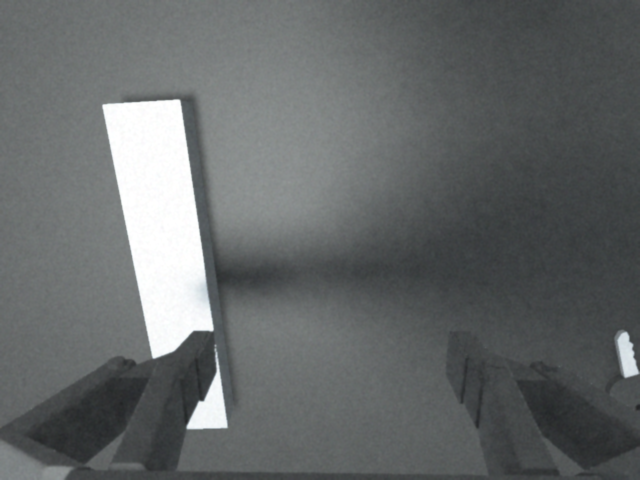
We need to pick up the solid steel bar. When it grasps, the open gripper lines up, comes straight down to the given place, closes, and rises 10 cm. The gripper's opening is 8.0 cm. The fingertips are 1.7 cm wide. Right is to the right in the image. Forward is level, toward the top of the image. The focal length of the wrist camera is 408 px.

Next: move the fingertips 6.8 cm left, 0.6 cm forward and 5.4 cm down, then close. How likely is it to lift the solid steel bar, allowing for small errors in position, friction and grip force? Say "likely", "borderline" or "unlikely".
likely
